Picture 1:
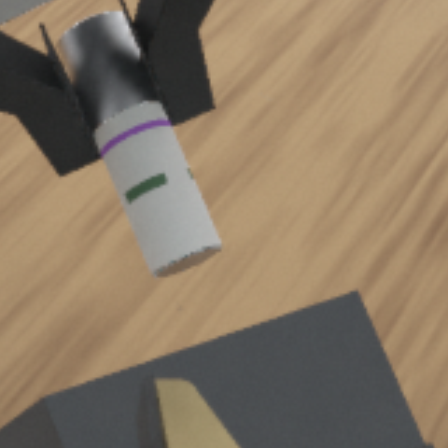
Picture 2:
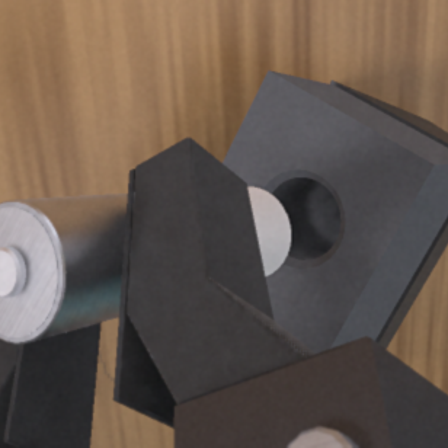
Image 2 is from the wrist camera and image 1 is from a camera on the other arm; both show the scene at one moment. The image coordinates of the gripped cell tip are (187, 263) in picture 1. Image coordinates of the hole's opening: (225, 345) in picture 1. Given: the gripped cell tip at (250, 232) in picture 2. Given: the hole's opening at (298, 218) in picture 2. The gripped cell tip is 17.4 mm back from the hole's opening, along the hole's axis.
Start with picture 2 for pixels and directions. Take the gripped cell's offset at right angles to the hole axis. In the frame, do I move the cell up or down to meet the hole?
up
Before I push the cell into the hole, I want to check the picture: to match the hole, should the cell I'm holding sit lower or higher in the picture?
higher
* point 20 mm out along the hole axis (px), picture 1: (185, 250)
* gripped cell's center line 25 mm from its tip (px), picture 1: (138, 145)
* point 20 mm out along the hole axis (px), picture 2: (243, 227)
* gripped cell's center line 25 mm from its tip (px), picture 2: (157, 247)
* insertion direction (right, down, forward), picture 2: [0.56, 0.07, 0.83]
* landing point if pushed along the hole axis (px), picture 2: (298, 224)
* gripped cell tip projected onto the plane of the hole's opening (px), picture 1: (223, 346)
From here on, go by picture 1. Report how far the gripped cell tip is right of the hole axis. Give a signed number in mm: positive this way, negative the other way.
-1
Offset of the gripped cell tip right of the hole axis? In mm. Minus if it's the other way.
-1
